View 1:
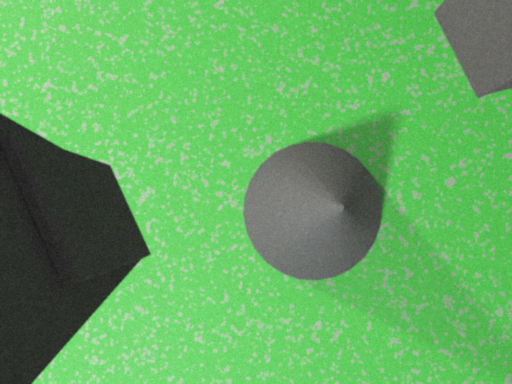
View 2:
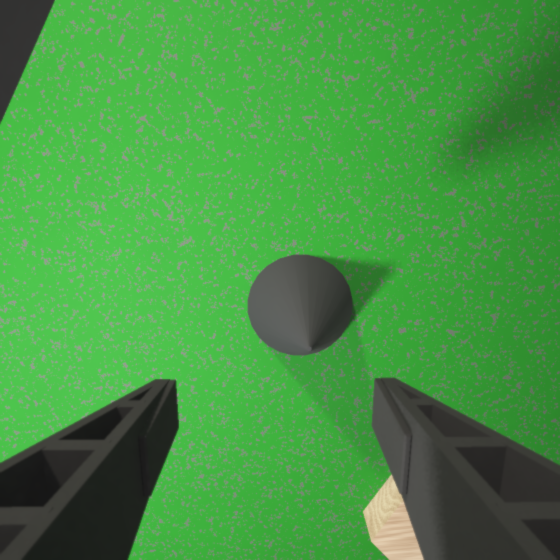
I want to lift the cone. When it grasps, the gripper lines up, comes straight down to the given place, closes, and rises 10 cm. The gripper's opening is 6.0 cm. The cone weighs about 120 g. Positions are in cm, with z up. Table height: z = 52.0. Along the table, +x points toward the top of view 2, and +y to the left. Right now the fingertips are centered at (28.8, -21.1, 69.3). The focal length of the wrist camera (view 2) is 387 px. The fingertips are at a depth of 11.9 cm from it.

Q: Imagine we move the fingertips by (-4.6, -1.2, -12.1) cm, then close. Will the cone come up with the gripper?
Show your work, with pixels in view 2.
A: Open fingertips: (247, 367) and (340, 366)
Their height above the table: 5.1 cm
Way in: clear.
Between the pads: nothing. They close 0.2 cm to the side of it.
Answer: No.
